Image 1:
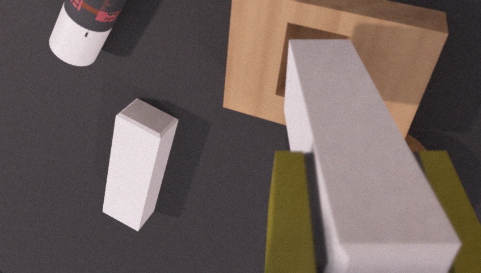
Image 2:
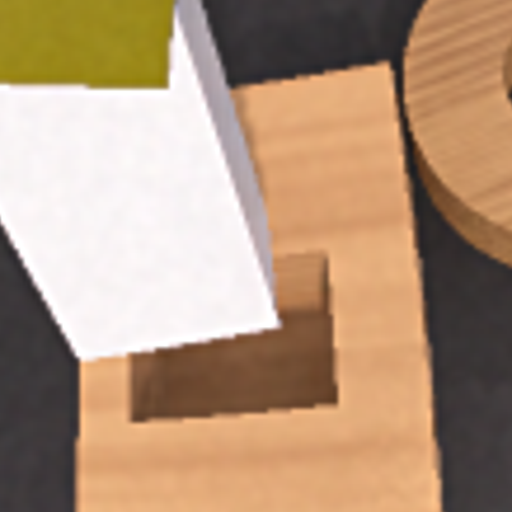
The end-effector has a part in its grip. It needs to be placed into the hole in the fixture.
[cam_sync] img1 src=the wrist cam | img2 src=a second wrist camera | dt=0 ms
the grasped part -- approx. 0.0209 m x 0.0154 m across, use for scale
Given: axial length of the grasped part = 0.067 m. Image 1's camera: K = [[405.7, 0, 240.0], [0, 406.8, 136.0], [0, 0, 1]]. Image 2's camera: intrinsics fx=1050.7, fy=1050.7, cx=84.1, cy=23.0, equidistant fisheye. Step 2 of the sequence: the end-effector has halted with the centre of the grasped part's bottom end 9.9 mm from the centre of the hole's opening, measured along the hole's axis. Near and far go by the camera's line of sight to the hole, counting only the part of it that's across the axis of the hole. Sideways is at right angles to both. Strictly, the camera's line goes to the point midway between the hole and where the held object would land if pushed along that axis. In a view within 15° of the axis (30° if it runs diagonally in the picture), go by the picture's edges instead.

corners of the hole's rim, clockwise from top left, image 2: (130, 273), (327, 249), (338, 405), (130, 422)
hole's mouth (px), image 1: (310, 68)
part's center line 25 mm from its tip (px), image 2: (110, 128)
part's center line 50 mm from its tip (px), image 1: (357, 210)
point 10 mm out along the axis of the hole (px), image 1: (302, 82)
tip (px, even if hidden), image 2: (179, 293)

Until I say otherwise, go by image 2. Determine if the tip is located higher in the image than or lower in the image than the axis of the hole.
higher

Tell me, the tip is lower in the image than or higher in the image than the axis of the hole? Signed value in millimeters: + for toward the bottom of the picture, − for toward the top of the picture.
-2.8
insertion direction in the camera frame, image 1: [0.35, -0.52, 0.78]

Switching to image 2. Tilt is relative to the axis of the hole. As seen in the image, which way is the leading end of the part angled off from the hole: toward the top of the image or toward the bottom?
bottom

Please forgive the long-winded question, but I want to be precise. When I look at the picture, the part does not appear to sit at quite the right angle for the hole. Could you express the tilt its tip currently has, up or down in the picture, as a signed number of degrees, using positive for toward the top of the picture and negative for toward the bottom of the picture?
-21°
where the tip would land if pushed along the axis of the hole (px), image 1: (321, 60)

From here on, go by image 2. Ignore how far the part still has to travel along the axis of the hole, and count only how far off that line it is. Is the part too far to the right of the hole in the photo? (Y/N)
N
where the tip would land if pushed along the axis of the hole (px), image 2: (202, 317)
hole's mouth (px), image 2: (229, 337)
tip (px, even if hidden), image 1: (314, 74)

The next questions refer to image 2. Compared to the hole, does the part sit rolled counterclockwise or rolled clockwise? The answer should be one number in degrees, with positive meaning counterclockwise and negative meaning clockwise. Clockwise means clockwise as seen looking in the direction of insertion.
+6
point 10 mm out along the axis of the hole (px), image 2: (208, 314)
